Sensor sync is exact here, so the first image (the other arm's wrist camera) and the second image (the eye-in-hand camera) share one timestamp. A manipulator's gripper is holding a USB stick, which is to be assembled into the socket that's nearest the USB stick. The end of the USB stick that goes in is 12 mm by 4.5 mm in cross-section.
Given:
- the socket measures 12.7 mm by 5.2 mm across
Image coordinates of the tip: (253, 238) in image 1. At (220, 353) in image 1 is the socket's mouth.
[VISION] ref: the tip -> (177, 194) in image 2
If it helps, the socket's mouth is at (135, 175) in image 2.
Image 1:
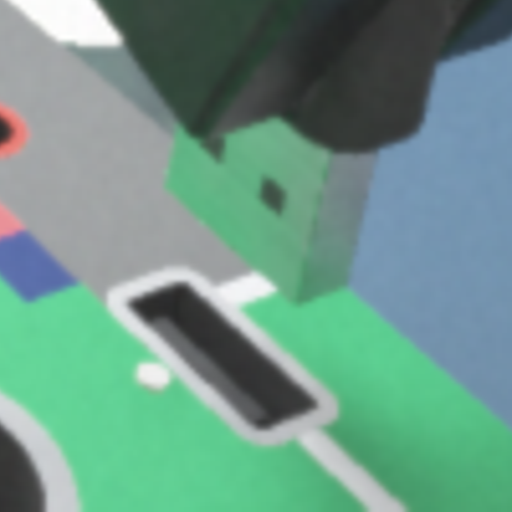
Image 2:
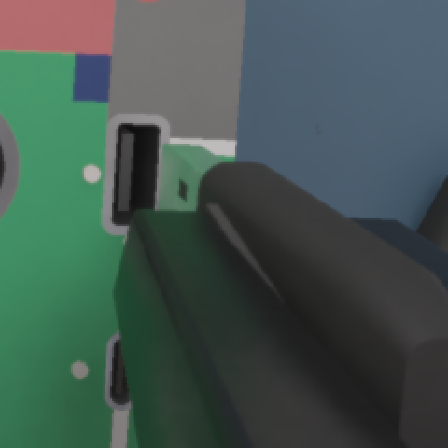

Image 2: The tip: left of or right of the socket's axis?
right
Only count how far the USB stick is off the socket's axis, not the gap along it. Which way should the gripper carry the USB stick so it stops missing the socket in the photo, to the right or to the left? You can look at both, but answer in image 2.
It should carry it to the left.
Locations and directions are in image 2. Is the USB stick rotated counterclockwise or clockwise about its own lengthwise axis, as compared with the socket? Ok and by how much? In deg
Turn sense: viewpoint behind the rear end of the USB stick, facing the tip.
0°
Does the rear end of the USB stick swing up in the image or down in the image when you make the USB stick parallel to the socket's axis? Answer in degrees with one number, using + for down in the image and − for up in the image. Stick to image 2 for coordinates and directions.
-1
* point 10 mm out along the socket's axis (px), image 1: (246, 215)
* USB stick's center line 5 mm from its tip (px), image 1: (268, 169)
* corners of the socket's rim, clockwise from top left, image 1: (120, 302), (184, 278), (323, 407), (259, 434)
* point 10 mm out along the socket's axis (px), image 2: (173, 206)
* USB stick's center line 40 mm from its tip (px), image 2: (431, 406)
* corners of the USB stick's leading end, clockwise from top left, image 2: (161, 142), (201, 143), (193, 246), (153, 244)
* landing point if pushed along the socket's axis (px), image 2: (148, 171)
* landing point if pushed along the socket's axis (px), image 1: (233, 340)
